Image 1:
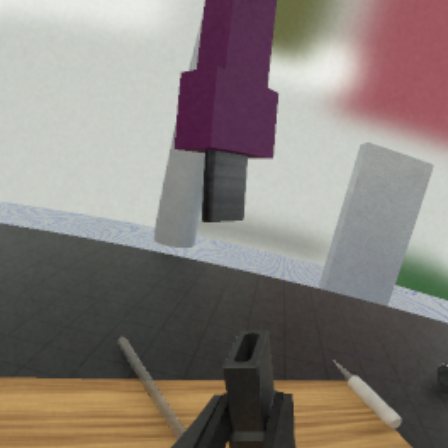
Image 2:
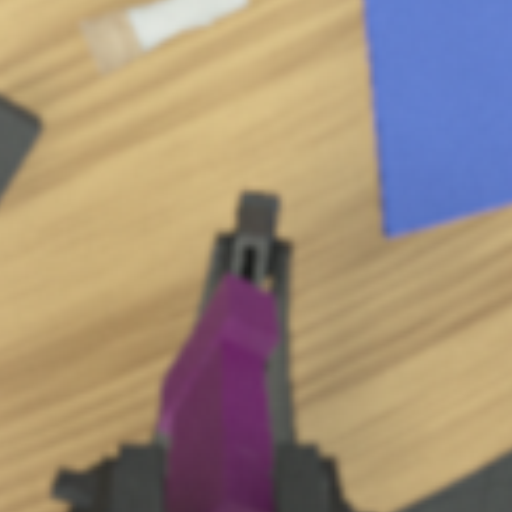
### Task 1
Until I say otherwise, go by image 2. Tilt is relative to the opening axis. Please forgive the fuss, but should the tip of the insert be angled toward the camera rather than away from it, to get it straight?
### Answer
Yes
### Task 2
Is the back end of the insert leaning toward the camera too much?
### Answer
Yes
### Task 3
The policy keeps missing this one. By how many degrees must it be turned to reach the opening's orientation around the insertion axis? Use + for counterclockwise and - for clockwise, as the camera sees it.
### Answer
22°
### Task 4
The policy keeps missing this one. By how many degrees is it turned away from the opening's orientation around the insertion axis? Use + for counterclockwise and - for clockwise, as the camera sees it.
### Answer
-22°
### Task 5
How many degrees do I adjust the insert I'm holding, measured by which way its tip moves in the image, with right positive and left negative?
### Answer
6°
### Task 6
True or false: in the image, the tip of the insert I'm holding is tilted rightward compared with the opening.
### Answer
False
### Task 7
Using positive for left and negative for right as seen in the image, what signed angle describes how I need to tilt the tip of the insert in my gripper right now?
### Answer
-6°
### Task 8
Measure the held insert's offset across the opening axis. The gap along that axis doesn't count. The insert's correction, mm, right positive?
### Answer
5.3 mm
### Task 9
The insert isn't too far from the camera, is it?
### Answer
No, it isn't.
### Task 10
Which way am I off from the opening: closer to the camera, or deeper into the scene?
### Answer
Closer to the camera.
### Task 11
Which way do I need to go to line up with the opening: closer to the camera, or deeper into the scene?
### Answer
Deeper into the scene.
